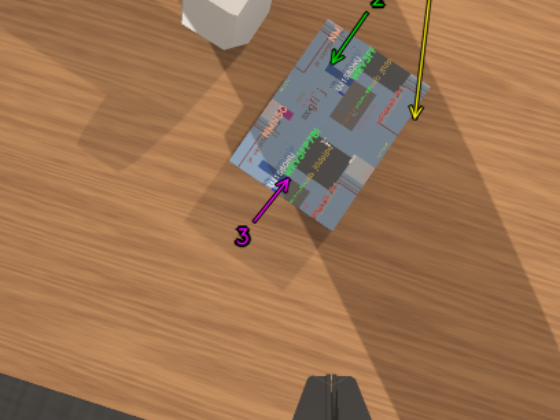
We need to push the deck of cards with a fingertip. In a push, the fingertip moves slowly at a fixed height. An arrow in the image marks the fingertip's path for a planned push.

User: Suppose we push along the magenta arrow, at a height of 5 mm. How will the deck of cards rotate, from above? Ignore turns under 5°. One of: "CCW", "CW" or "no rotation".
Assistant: no rotation
